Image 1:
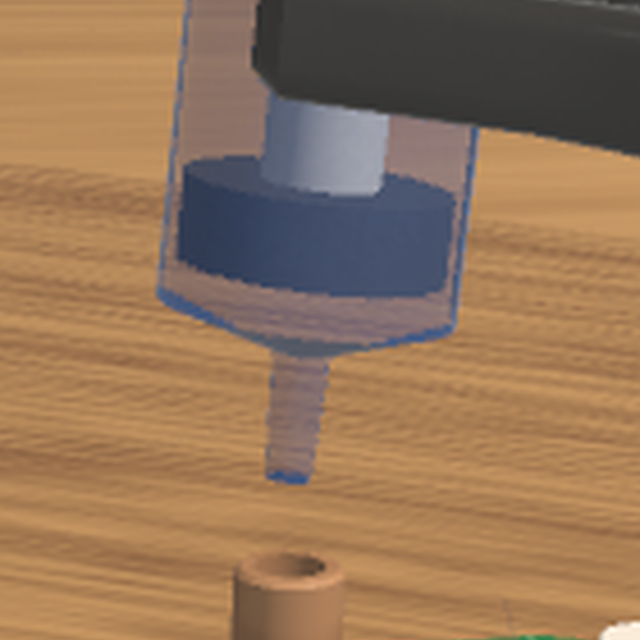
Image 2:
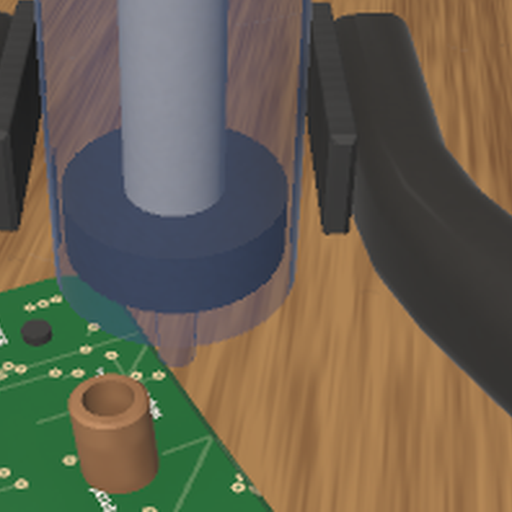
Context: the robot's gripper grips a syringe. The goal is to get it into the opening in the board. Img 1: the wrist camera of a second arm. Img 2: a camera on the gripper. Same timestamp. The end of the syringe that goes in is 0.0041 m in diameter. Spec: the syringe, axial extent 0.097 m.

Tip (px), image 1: [287, 477]
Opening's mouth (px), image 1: [289, 565]
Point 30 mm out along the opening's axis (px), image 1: [304, 132]
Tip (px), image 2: [176, 355]
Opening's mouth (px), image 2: [108, 398]
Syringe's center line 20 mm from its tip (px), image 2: [174, 192]
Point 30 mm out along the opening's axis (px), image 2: [67, 138]
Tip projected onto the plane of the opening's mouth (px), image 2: [180, 385]
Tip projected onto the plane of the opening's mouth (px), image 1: [285, 533]

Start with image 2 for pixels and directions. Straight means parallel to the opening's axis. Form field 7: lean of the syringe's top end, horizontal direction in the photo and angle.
Right, 4°

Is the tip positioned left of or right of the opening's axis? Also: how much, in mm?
Right, 7 mm

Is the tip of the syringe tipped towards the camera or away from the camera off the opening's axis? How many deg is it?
Away, 4°

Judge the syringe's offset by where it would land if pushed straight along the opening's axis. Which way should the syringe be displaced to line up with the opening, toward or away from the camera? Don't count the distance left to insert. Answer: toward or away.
toward

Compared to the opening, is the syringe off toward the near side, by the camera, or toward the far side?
Toward the far side, 1 mm.

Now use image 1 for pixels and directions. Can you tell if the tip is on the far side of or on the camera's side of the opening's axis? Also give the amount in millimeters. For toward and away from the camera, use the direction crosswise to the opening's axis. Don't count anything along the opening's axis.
Far side, 7 mm

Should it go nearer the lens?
Yes
